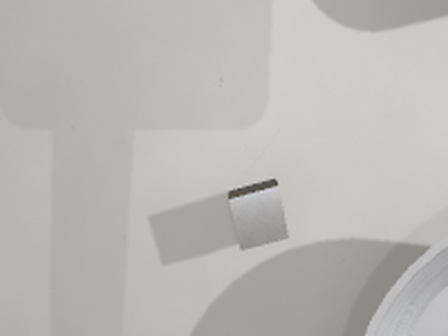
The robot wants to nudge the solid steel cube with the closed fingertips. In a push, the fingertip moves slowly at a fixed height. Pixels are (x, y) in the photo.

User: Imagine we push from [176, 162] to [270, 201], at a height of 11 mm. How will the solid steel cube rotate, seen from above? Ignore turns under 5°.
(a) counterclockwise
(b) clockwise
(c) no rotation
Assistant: b
